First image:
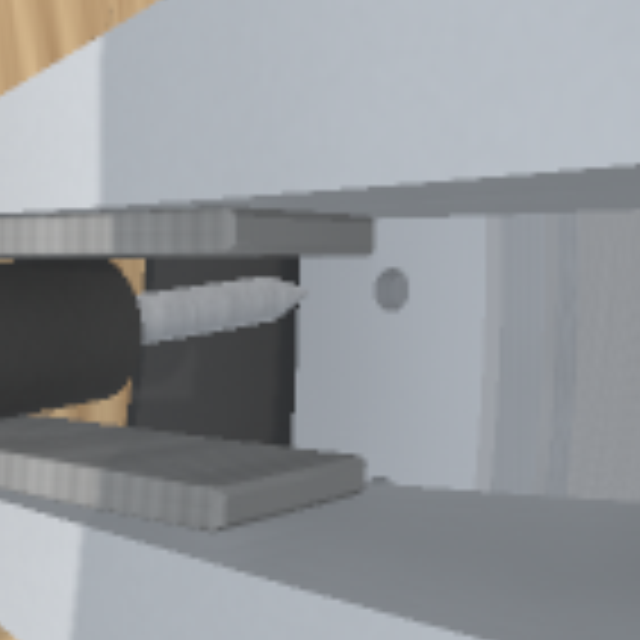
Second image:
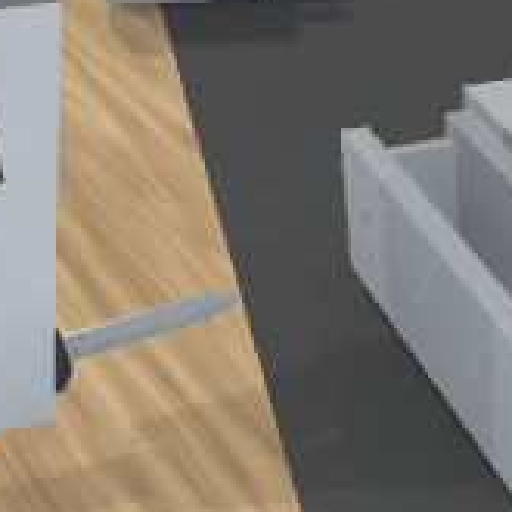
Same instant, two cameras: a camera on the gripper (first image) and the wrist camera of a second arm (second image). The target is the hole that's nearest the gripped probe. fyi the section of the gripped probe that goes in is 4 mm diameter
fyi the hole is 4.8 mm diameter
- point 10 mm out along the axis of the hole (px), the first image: (349, 290)

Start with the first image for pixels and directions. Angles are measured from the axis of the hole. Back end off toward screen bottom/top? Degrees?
Toward screen bottom, 5°

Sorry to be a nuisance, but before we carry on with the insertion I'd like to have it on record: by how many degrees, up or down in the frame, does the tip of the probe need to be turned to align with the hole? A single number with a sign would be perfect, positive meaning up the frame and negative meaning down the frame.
-5°
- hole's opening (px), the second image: (416, 291)
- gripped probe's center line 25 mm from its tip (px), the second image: (77, 344)
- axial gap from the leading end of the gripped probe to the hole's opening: 27.6 mm
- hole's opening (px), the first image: (391, 289)
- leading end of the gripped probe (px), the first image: (305, 292)

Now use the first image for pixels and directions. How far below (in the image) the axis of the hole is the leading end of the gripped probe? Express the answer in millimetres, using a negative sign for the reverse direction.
0.1
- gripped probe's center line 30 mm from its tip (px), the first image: (80, 328)
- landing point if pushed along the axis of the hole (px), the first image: (432, 290)
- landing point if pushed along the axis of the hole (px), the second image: (415, 260)
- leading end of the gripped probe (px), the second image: (241, 294)
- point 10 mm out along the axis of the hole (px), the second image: (356, 303)

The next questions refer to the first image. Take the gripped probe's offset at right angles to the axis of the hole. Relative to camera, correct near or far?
Far

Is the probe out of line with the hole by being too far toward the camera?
Yes

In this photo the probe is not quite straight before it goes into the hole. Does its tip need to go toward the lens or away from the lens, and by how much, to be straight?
Away from the lens, 3°

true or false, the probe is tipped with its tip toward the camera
true
